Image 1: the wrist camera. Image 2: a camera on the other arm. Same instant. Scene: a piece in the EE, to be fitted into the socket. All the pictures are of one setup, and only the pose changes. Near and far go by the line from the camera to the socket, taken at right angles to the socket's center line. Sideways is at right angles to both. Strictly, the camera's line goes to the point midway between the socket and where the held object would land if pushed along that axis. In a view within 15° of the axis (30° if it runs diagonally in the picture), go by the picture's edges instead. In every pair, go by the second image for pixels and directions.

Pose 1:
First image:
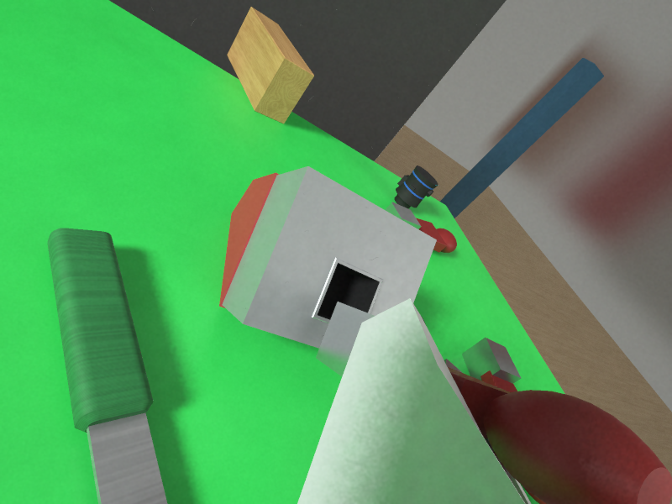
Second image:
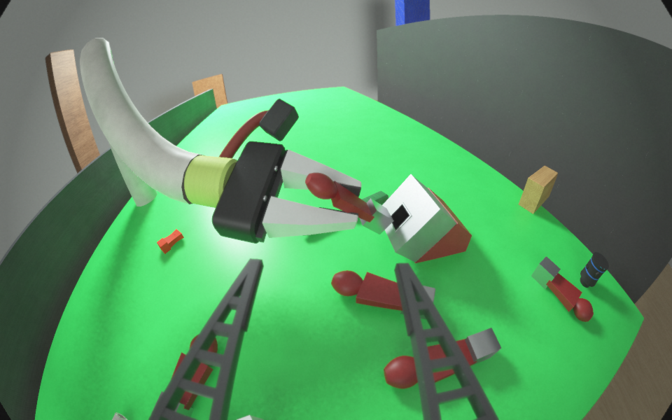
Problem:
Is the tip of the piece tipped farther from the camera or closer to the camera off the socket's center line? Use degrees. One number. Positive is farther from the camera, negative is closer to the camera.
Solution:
1
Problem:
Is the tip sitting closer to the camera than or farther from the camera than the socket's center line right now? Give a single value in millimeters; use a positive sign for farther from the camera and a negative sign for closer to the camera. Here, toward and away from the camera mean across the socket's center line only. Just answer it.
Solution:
5.1
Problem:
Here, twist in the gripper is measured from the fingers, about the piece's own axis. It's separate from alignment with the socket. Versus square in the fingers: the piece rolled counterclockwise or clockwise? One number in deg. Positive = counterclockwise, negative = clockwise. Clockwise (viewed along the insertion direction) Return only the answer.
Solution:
29

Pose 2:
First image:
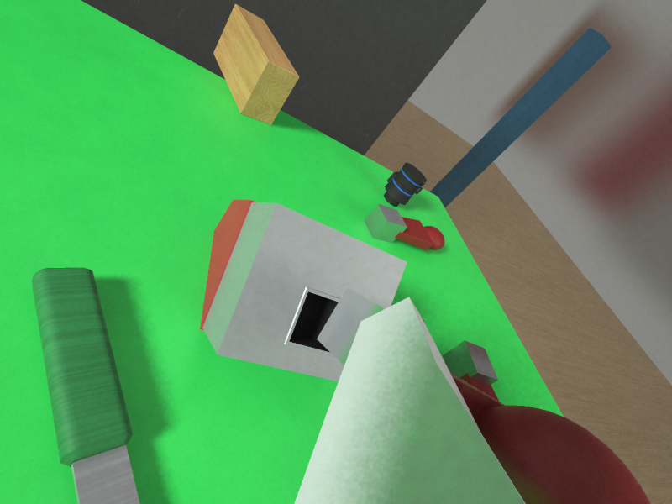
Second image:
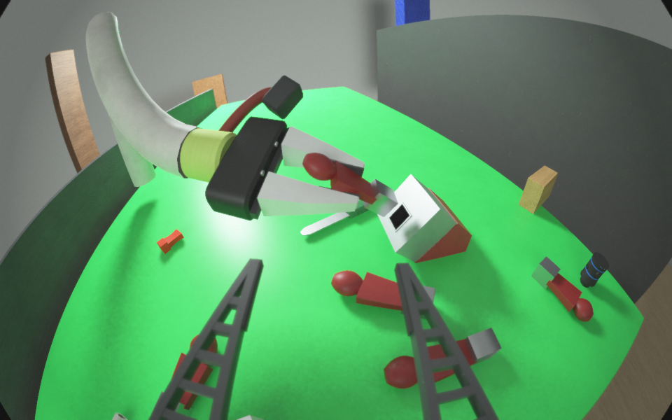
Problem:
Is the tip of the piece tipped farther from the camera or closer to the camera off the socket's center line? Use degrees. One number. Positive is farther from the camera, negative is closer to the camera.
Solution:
-2
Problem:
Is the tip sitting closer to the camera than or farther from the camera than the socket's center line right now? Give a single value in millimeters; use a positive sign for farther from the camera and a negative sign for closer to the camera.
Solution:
-1.9
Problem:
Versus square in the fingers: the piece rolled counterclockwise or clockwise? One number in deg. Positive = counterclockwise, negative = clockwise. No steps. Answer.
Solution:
22

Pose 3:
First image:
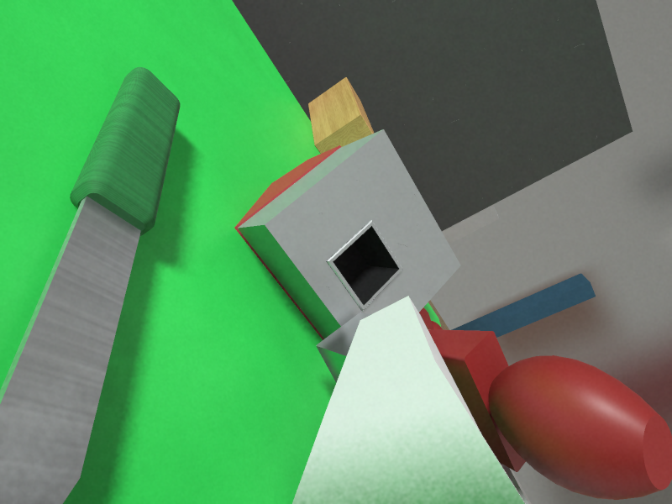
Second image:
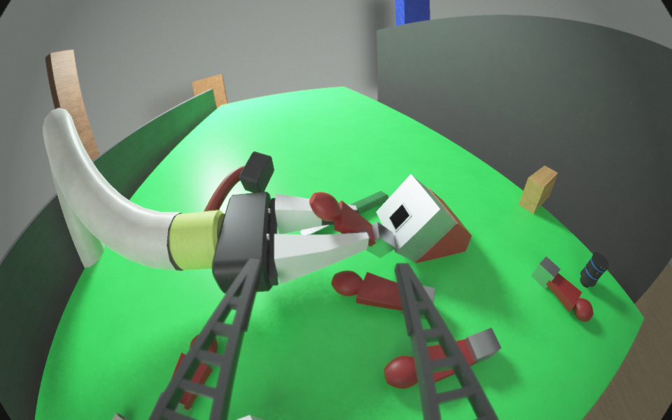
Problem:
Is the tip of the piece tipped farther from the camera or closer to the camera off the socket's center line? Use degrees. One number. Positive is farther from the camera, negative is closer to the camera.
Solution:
-2
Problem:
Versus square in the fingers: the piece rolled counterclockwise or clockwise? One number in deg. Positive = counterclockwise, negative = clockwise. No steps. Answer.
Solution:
-11

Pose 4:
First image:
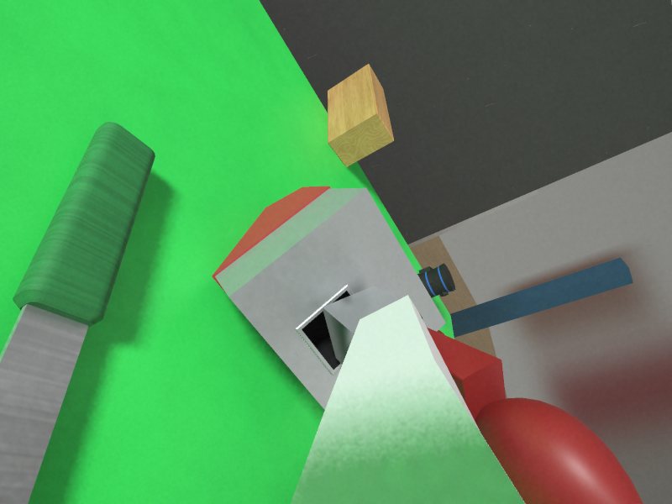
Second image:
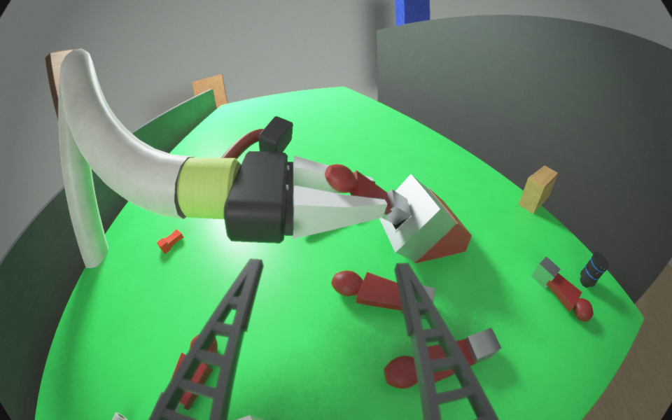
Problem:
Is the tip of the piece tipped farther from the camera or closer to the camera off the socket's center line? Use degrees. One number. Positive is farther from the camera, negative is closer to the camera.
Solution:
2
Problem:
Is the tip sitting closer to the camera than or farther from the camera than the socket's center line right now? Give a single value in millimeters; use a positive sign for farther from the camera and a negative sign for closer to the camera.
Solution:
-1.7
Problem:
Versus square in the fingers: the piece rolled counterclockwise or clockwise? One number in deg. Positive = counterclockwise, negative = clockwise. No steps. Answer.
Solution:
-19

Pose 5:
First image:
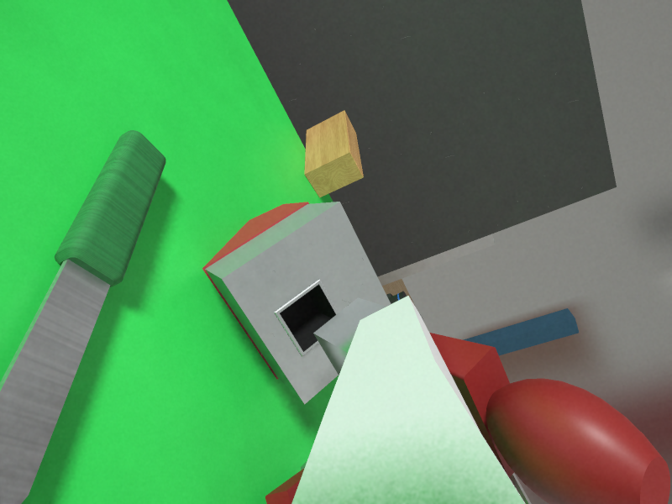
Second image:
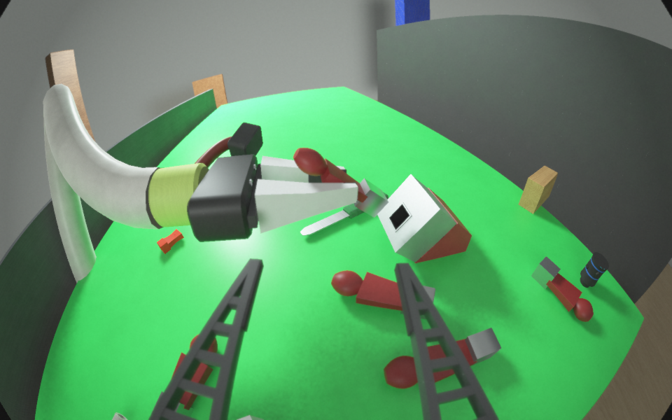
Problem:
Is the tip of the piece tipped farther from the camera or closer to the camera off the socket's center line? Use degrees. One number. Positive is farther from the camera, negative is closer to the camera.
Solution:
0
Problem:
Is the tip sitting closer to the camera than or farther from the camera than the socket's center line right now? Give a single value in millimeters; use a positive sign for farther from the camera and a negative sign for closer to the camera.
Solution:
-0.1
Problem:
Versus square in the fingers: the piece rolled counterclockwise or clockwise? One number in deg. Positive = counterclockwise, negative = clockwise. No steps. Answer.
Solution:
-6

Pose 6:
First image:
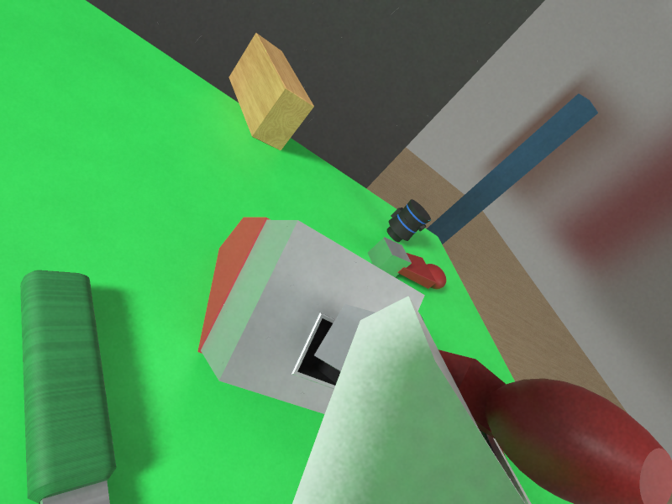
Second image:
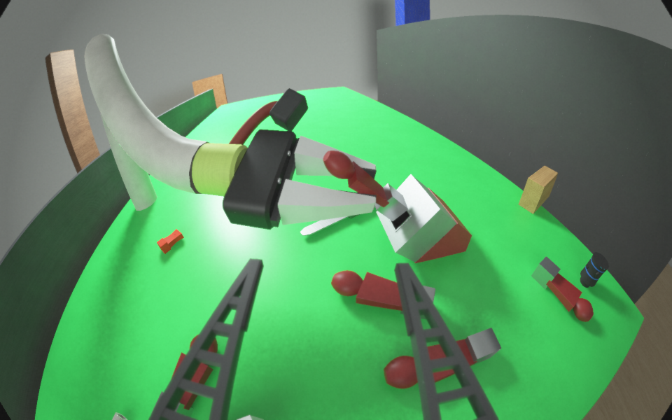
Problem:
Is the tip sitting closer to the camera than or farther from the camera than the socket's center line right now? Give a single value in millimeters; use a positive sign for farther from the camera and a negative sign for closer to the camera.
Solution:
-1.4
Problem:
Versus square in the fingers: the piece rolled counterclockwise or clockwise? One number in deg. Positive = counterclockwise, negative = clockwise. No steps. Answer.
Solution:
16
